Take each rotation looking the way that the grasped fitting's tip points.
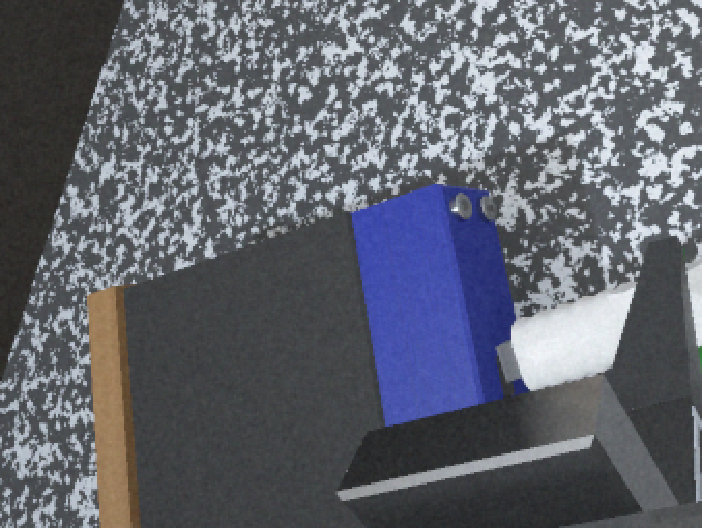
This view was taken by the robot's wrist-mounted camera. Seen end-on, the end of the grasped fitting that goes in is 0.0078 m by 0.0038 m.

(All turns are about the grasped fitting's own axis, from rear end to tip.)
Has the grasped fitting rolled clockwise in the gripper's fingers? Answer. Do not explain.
yes

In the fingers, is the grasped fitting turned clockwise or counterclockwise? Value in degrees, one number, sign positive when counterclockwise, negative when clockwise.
-30
